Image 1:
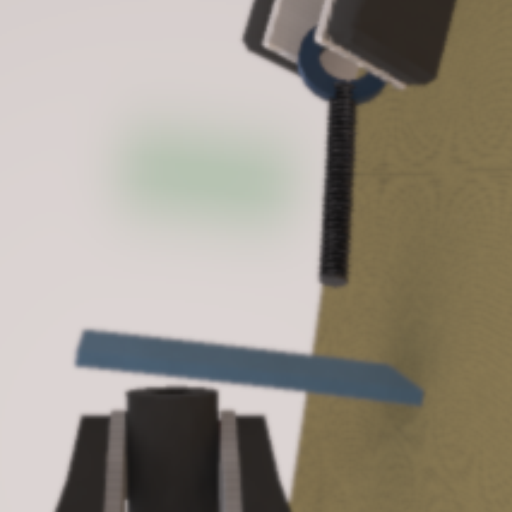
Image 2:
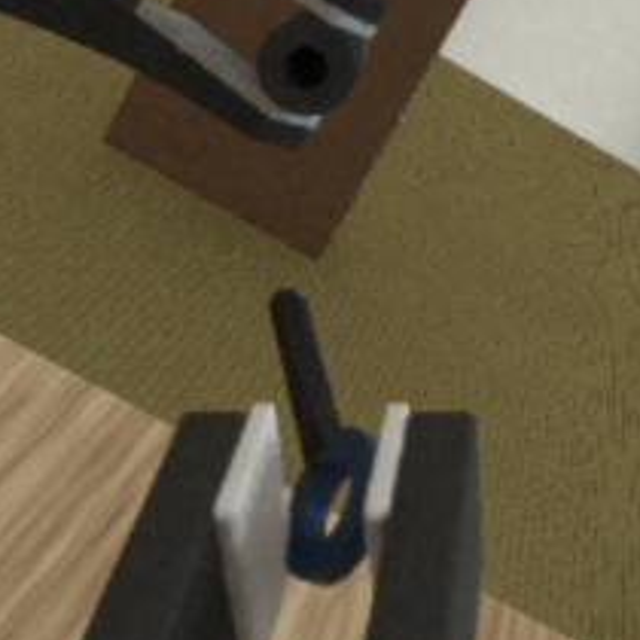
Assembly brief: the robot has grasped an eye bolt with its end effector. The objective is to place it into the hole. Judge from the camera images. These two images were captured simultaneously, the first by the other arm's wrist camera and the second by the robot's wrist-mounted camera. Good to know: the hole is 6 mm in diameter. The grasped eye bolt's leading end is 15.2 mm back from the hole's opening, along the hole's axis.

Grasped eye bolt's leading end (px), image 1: (333, 282)
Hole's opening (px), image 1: (172, 391)
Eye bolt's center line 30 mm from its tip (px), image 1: (342, 113)
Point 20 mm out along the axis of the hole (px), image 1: (170, 250)
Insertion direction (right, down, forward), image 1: [0.01, 0.98, 0.18]
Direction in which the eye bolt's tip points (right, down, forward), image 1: [-0.10, 0.98, -0.16]
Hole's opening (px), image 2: (306, 68)
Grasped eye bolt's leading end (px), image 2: (287, 302)
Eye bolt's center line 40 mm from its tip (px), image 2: (337, 505)
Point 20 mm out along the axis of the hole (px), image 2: (290, 85)
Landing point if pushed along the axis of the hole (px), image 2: (299, 272)
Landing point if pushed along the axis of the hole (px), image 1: (332, 379)
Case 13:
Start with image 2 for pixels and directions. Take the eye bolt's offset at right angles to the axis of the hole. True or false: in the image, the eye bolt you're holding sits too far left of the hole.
True
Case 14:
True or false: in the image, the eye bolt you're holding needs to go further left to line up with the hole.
False
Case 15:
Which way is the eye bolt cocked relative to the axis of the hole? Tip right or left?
Left
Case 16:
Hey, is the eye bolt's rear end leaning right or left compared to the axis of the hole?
Right
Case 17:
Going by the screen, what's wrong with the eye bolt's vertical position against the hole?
It's low
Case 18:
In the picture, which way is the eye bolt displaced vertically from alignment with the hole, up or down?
Down
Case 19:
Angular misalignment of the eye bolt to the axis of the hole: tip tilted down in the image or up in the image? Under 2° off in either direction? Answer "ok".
Up
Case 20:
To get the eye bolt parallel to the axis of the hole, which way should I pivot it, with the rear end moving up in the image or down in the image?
Up
